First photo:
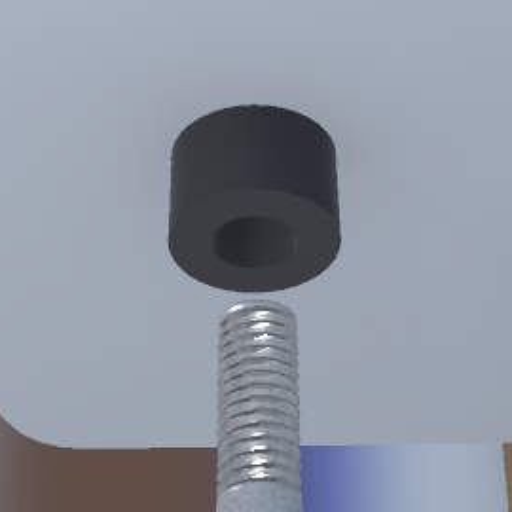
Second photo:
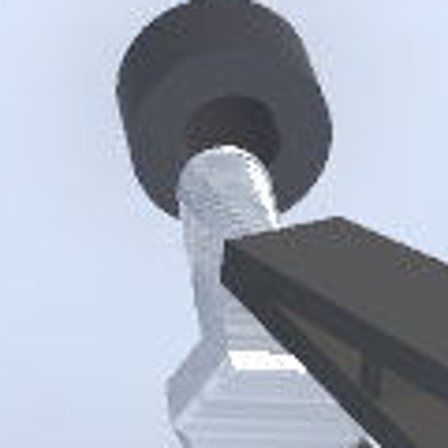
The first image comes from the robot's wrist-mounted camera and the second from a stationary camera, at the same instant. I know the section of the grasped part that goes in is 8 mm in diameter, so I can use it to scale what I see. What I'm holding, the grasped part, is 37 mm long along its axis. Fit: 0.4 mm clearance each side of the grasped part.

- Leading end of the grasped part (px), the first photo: [257, 319]
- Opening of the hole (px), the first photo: [254, 242]
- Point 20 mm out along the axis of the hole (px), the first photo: [256, 426]
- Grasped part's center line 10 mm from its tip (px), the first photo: [258, 415]
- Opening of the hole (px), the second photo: [231, 140]
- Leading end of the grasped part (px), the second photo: [223, 186]
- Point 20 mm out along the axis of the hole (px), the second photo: [268, 257]
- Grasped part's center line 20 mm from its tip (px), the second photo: [247, 310]
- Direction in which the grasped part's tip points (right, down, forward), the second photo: [-0.08, -0.43, 0.90]
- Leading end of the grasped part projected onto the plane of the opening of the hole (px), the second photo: [210, 143]
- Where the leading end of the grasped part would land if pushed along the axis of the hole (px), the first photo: [257, 253]
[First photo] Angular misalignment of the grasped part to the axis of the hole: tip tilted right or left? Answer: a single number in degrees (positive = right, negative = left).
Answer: 0.1
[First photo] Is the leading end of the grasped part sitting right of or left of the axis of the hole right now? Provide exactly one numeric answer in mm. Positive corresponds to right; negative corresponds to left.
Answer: 0.2
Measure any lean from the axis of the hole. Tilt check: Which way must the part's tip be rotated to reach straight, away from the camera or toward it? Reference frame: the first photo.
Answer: The tip must be rotated 2.8° away from the camera.
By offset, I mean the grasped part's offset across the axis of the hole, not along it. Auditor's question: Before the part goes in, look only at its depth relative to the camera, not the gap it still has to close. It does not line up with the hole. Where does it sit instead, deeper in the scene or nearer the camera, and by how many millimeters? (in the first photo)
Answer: Deeper in the scene, 1.8 mm
